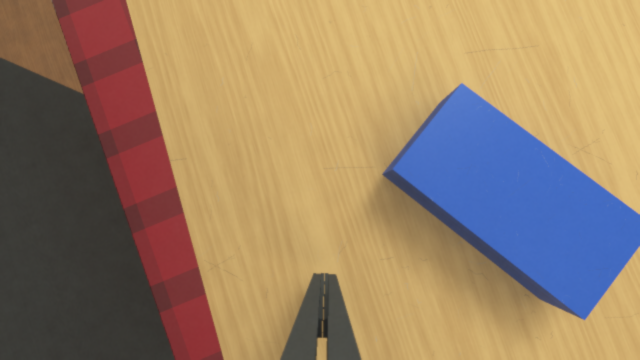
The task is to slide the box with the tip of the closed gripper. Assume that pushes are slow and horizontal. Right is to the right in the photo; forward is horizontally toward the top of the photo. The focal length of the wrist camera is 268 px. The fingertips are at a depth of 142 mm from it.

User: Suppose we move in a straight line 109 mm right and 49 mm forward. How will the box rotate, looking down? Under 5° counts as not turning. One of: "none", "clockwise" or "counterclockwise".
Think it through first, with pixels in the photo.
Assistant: The push goes from [324, 280] to [528, 188].
In the photo, it goes mostly right.
The center of mass is at [503, 197].
The push's line passes through the center of mass.
Pushing right, through the center of mass, slides it with almost no turn.
Answer: none

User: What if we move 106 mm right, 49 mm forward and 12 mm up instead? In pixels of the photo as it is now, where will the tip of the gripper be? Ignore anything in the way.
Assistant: [540, 187]

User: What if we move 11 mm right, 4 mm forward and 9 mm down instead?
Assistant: [343, 269]

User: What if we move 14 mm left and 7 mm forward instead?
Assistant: [298, 266]
